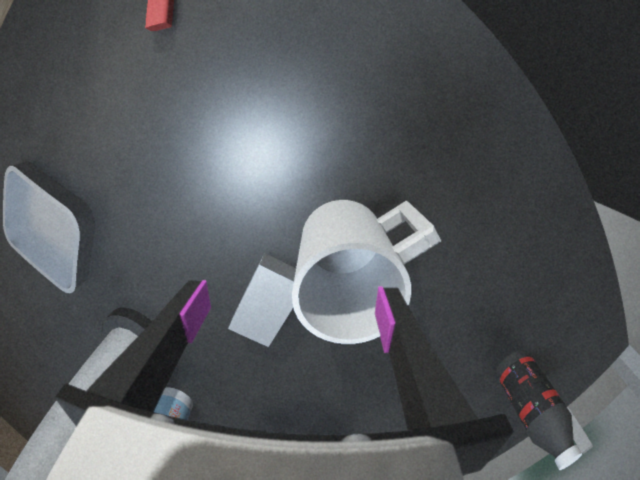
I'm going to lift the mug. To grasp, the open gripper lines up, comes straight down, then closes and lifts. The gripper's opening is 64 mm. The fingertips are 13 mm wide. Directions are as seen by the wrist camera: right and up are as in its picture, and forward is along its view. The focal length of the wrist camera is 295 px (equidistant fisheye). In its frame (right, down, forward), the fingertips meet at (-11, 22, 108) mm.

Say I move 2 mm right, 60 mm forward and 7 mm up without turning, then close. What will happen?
It's held firmly, and lifts cleanly.
